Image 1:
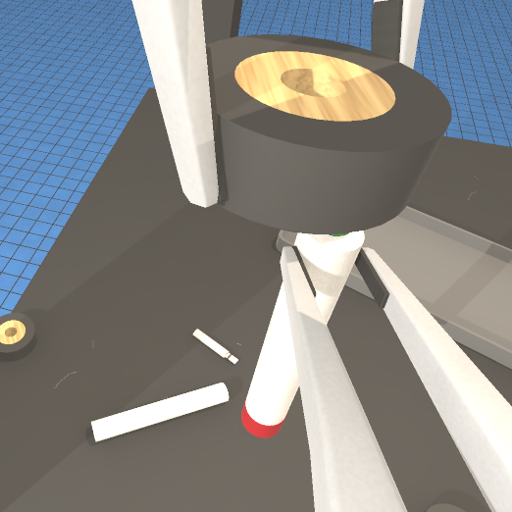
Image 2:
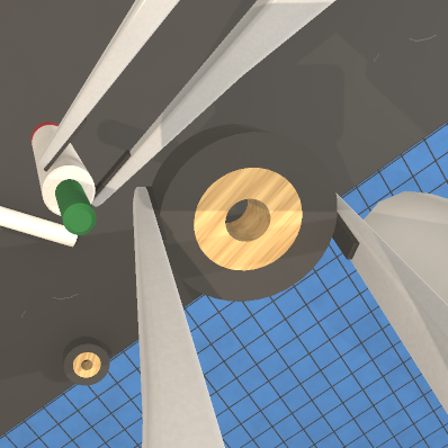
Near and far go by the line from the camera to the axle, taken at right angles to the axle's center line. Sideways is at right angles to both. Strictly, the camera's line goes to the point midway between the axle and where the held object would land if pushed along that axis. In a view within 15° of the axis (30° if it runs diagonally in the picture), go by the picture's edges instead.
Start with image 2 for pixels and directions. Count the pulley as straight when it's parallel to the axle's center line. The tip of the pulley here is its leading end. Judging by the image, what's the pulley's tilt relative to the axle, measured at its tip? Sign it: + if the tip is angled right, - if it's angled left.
3°
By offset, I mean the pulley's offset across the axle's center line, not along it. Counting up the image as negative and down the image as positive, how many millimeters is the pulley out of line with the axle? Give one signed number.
-5 mm
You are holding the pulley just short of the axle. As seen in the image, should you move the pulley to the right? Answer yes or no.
No
